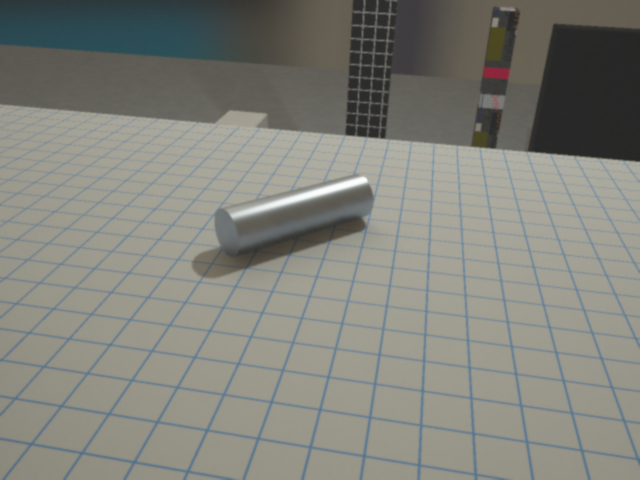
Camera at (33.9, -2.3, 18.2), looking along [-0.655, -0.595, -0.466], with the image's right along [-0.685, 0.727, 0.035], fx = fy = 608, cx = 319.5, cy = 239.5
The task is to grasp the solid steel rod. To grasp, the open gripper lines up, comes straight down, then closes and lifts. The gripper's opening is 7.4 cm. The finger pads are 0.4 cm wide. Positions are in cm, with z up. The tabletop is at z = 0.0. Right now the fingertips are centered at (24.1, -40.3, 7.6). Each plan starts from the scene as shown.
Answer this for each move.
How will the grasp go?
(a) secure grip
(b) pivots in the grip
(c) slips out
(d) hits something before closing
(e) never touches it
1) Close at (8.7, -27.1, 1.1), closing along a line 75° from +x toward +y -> a
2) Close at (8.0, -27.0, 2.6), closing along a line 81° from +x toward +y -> c
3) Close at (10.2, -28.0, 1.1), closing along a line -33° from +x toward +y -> d
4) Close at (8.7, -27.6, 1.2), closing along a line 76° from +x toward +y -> a
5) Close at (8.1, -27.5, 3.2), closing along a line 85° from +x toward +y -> e
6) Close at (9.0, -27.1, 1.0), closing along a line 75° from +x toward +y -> a
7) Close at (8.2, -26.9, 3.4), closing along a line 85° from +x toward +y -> e
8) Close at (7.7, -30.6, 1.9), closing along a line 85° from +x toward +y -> d
